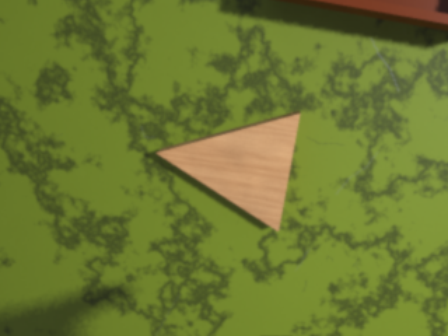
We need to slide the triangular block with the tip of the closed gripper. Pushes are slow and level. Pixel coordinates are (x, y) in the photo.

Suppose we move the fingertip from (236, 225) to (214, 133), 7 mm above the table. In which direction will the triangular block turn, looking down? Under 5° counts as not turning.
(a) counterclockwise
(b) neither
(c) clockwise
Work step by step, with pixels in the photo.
In the photo, it goes mostly up.
The center of mass is at (246, 165).
The push's line passes left of the center of mass.
Pushing up, left of the center of mass, turns it clockwise.
Answer: c
